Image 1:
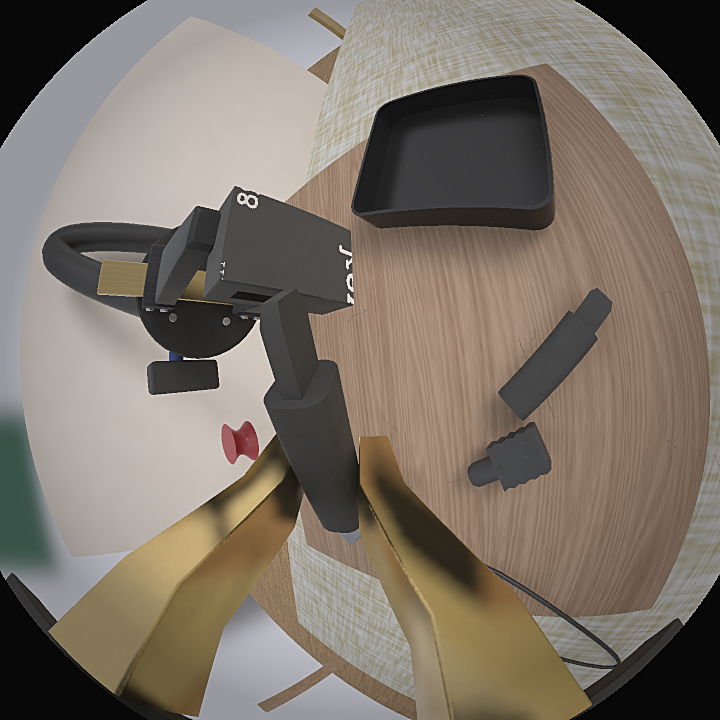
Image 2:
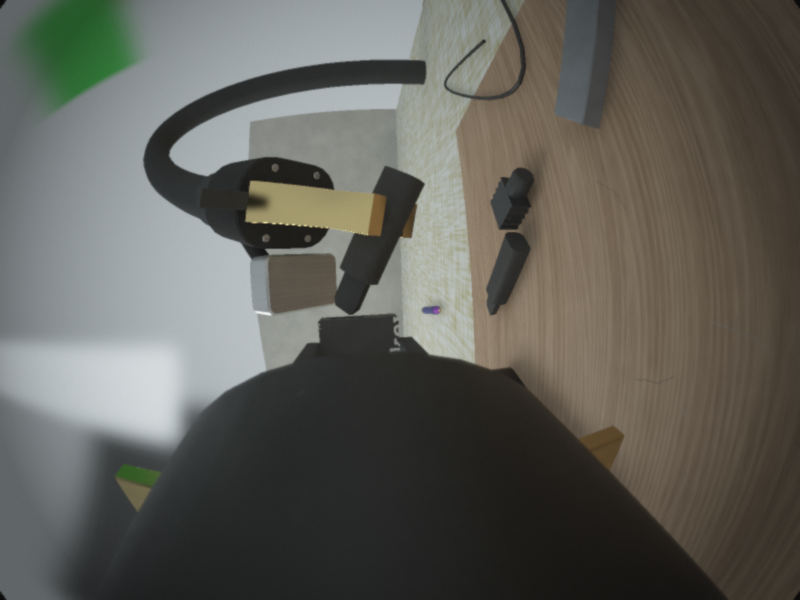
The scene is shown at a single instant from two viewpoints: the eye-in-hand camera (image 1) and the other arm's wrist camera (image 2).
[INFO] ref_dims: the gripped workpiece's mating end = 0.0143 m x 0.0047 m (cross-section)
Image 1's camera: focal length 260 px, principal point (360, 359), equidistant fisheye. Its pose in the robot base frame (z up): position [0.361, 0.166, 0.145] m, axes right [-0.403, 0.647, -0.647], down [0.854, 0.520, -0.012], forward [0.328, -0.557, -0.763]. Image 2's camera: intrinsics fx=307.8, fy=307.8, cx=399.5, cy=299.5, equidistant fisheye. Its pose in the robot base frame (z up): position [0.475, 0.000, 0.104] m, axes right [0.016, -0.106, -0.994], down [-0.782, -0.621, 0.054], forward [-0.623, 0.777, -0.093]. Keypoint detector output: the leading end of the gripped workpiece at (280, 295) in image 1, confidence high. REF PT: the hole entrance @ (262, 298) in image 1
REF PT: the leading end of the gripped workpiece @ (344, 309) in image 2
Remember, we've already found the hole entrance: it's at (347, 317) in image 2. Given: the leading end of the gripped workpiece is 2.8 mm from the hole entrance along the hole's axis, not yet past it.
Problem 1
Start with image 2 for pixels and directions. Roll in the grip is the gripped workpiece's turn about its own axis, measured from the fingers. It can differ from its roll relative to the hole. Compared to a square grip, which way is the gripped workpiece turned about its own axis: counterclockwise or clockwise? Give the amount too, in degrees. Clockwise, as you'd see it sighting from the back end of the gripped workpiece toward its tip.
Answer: counterclockwise, 6.4°
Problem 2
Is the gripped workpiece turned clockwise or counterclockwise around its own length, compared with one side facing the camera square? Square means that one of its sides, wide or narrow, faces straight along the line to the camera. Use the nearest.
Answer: clockwise
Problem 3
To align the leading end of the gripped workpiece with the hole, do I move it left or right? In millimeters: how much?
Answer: right, 1.3 mm
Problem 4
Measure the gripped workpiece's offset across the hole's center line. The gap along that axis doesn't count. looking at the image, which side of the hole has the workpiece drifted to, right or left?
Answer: left
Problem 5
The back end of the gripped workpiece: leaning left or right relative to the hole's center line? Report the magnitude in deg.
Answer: right, 24.6°
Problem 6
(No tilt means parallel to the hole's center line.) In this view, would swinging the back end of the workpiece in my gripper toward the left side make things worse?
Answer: No
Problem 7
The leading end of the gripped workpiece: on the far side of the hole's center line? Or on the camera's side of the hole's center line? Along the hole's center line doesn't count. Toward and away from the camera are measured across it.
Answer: far side
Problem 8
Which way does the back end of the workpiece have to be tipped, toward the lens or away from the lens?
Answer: Away from the lens
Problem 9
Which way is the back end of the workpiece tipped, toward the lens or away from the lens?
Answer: Toward the lens
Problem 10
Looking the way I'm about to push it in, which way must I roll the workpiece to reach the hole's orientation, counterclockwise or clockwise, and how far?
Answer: Counterclockwise, 33.8°.
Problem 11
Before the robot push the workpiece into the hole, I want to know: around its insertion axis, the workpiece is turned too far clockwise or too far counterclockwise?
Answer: Too far clockwise
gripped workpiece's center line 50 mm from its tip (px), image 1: (329, 467)
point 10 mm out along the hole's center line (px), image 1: (262, 339)
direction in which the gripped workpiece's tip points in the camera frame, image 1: [-0.13, -0.88, -0.45]
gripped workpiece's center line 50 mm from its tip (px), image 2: (383, 220)
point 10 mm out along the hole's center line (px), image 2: (345, 296)
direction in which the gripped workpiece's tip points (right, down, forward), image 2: [-0.42, 0.87, 0.26]
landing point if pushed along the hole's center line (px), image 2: (344, 315)
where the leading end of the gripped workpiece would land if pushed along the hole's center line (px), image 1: (280, 282)
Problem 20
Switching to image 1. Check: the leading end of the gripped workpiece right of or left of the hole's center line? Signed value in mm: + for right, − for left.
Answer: 3.8
